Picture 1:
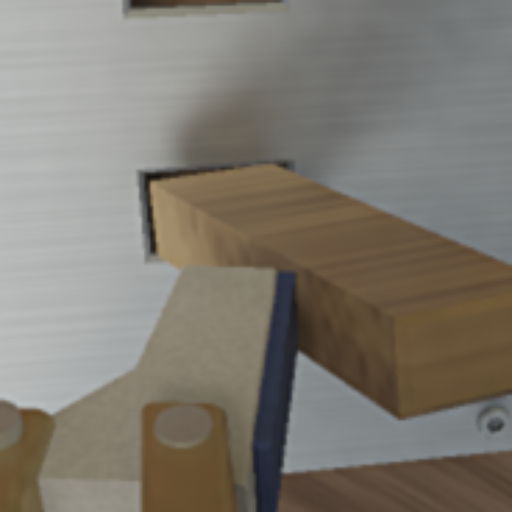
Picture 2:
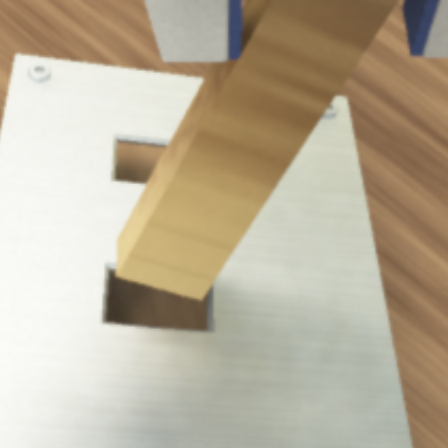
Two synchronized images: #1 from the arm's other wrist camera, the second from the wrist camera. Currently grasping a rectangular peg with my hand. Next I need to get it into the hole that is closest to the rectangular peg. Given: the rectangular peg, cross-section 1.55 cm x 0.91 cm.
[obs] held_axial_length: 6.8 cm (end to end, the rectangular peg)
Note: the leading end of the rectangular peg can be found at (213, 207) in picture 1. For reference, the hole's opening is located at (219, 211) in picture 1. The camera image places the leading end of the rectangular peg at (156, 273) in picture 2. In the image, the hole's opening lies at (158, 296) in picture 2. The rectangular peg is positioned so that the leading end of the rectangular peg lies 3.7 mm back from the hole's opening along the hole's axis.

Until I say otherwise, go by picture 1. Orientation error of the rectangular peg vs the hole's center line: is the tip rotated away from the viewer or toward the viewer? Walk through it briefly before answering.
Tip at (213, 207)
50 mm back along its center line: (390, 303)
If it were straight, that would be at (254, 427)
The difference has a component of 80.1 px toward the viewer
At about 9.07 px/mm, that's 80.1 / 9.07 = 8.8 mm
Its tail end leans asin(8.8 / 50) = 10° that way, so its tip points away from the viewer
Answer: away
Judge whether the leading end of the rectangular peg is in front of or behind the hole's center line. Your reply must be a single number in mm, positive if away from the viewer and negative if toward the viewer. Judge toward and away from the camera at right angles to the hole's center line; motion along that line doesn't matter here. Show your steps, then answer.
Picture 1: tip at (213, 207), hole at (219, 211)
Picture 2: tip at (156, 273), hole at (158, 296)
Let g be the gap along the axis, d the offset away from picture 1's camera, and s the offset to the right in picture 1
s ≈ -0.7 mm
In picture 1 it looks -0.6 mm out along the axis: 0.42 g + 0.91 d = -0.6
In picture 2 it looks 3.8 mm out along the axis: 0.56 g - 0.79 d + 0.26 s = 3.8
Solving: g = 3.7 mm, d = -2.4 mm
Answer: -2.4
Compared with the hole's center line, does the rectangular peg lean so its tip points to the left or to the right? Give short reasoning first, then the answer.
Tip at (213, 207)
50 mm back along its center line: (390, 303)
If it were straight, that would be at (254, 427)
The difference has a component of 156.2 px to the right
At about 10.63 px/mm, that's 156.2 / 10.63 = 14.7 mm
Its tail end leans asin(14.7 / 50) = 17° that way, so its tip points to the left
Answer: left
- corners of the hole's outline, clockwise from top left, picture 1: (144, 175), (288, 165), (291, 247), (151, 257)
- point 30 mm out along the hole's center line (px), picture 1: (241, 327)
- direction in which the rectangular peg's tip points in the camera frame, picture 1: [-0.46, -0.26, 0.85]
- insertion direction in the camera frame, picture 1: [-0.20, -0.50, 0.85]
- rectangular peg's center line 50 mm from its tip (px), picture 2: (302, 29)
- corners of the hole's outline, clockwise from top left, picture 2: (109, 265), (208, 274), (209, 328), (105, 320)
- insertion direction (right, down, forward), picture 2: [-0.19, 0.63, 0.75]
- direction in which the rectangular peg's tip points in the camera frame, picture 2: [-0.44, 0.73, 0.53]
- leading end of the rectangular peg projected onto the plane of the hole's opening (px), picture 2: (153, 285)
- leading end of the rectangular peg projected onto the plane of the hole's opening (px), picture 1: (210, 195)
